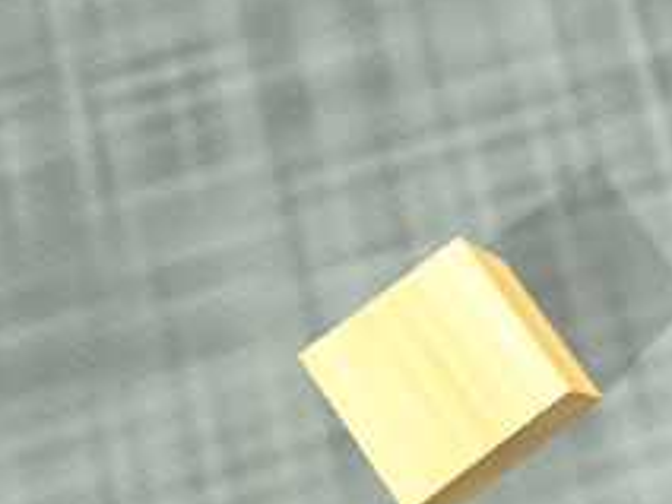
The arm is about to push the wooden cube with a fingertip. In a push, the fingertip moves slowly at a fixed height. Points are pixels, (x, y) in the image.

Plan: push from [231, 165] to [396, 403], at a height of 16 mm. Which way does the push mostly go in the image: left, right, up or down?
down

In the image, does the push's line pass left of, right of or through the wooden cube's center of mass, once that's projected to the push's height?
Left of it

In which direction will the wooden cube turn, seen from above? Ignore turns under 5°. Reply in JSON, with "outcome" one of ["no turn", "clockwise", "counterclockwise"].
{"outcome": "counterclockwise"}
